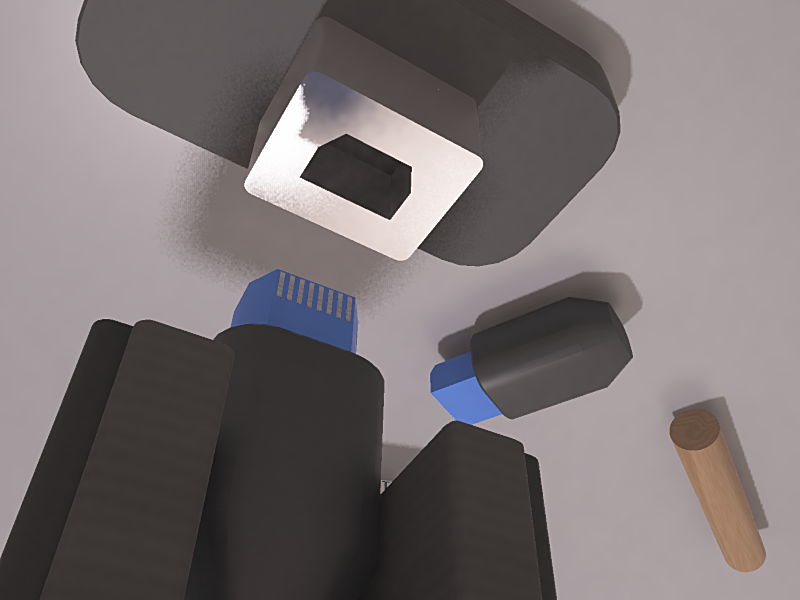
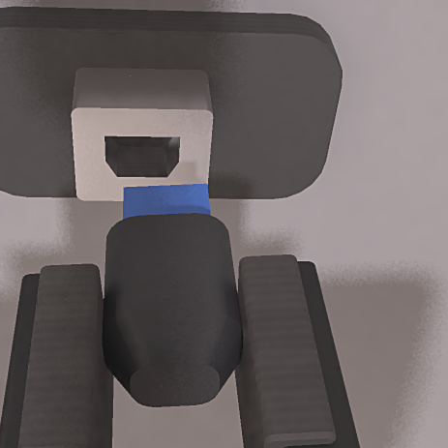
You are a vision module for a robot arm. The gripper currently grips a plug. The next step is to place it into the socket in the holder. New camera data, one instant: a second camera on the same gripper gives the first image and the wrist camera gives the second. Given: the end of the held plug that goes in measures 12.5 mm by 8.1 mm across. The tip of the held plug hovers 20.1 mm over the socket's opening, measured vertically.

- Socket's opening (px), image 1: [362, 175]
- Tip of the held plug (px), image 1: [302, 305]
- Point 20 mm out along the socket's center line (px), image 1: [353, 288]
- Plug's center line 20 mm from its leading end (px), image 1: [279, 465]
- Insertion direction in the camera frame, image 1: [0.01, -0.70, 0.71]
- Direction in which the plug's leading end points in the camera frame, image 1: [0.02, -0.71, 0.71]
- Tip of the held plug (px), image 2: [166, 205]
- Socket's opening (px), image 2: [142, 157]
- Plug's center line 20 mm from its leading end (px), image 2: [170, 297]
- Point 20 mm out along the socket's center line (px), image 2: [143, 230]
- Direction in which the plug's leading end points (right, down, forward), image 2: [-0.06, -0.70, 0.72]
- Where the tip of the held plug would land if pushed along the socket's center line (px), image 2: [162, 132]
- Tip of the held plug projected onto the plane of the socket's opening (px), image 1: [318, 192]
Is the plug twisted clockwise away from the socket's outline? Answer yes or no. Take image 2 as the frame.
No
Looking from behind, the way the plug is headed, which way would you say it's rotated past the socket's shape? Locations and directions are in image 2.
Counterclockwise.
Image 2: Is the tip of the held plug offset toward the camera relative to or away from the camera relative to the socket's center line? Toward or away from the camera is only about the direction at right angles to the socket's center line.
Toward
